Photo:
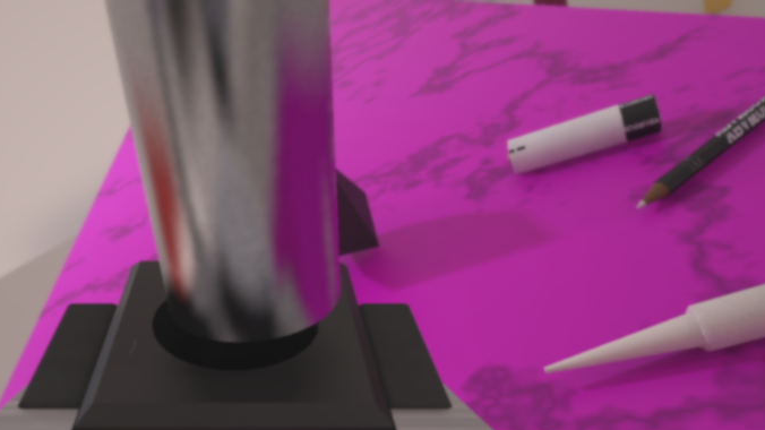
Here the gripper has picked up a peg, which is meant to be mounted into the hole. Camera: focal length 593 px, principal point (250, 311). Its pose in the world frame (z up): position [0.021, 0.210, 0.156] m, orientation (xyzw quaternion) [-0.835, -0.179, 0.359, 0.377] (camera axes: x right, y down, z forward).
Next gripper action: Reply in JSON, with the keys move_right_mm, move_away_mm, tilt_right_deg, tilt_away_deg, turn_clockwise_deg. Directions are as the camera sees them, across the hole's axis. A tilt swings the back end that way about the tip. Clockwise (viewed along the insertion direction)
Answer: {"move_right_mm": -2.7, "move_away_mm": 3.3, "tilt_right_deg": 6, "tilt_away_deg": -2, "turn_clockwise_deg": 0}

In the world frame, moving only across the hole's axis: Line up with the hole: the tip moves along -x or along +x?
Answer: -x

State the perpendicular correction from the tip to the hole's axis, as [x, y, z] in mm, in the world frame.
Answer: [-3.9, 1.0, 1.3]

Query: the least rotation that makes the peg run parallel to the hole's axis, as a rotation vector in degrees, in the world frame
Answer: [-3, 6, -1]
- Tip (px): (253, 293)
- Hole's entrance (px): (235, 318)
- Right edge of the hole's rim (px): (318, 318)
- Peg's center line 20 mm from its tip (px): (236, 156)
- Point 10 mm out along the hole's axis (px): (235, 261)
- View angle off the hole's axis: 56.7°
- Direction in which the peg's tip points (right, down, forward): [0.11, 0.85, 0.51]
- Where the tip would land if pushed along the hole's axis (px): (253, 330)
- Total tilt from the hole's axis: 6.5°
